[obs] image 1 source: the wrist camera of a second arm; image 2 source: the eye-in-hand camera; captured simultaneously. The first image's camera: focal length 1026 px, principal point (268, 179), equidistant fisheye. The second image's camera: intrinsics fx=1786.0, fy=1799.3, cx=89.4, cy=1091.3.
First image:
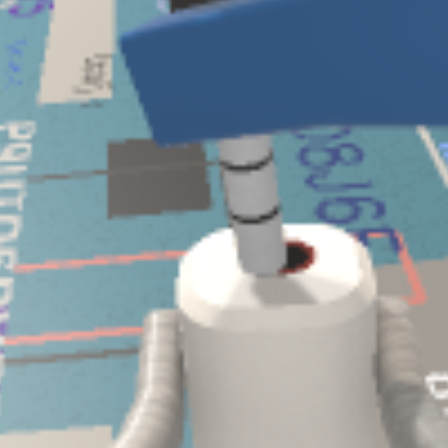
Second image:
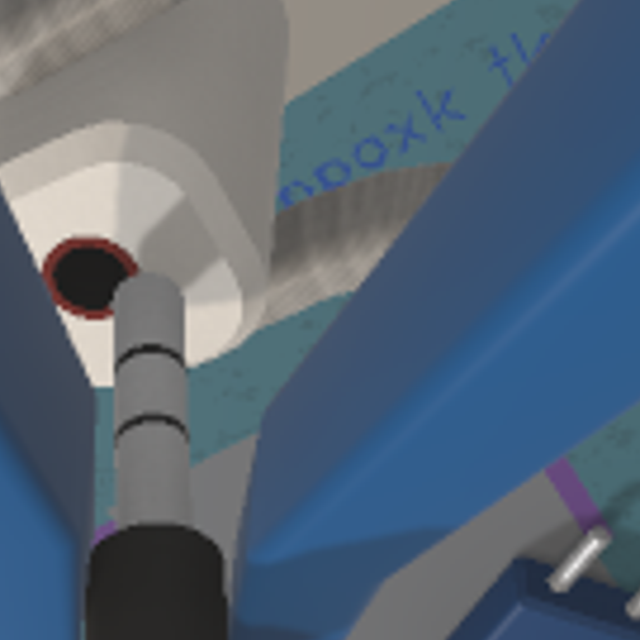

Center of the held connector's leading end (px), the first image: (264, 266)
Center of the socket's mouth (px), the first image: (283, 256)
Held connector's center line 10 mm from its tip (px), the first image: (254, 202)
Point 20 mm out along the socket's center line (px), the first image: (277, 120)
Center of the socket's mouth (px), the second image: (91, 278)
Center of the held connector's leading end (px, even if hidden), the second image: (148, 293)
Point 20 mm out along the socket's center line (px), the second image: (66, 450)
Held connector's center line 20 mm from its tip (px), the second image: (152, 473)
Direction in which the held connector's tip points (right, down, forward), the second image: [-0.01, -0.92, 0.38]
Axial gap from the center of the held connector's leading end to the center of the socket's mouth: 0.0014 m
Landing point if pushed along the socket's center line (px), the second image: (149, 282)
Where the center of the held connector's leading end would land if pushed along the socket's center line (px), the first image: (264, 275)

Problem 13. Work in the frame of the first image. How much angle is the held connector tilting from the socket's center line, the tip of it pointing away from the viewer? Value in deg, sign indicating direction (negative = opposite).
5

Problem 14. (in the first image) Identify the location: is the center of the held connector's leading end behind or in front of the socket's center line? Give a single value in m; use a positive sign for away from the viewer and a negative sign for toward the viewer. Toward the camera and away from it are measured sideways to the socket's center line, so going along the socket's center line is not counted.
-0.0046

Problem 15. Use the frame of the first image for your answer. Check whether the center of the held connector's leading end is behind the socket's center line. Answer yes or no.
No

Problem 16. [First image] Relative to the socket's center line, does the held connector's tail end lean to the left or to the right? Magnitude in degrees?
5° left
